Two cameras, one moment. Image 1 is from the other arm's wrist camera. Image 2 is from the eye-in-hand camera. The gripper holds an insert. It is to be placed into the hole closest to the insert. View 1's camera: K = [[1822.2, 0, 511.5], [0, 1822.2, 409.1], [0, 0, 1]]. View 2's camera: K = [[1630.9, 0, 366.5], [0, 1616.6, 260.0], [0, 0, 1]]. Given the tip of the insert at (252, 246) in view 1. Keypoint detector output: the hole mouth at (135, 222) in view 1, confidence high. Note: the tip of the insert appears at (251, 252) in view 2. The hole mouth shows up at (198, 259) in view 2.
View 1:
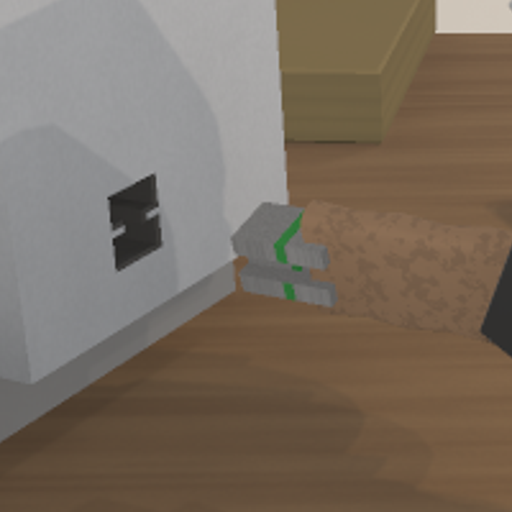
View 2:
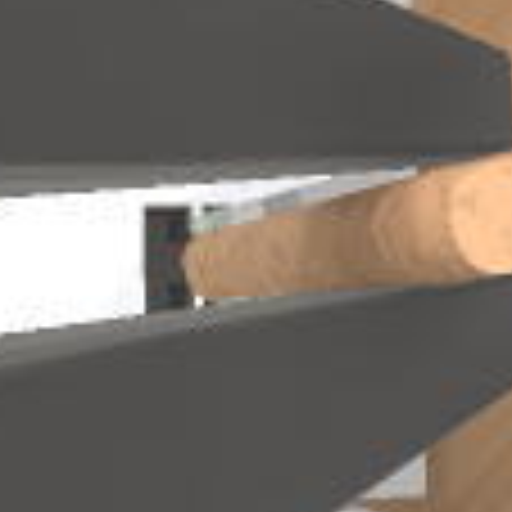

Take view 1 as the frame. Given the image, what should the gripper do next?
Turn the insert 14° clockwise, as seen from its tail end. Then guide it straight in.

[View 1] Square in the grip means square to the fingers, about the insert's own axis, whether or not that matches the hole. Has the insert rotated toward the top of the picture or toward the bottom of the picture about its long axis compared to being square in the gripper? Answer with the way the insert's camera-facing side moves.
down
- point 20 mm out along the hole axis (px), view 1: (274, 246)
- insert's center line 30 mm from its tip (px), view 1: (478, 284)
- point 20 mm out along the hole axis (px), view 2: (255, 251)
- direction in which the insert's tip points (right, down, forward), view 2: [-0.31, 0.04, 0.95]
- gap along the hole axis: 17 mm
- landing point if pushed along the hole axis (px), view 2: (204, 259)
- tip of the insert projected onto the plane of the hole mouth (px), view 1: (136, 226)

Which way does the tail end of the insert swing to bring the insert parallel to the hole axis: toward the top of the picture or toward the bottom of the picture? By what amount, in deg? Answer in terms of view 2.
down, 1°
